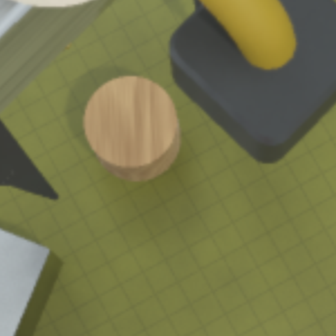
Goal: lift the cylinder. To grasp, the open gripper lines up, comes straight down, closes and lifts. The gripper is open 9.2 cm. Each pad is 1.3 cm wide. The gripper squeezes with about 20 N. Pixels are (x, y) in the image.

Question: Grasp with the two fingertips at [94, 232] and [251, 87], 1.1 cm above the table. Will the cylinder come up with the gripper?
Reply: No
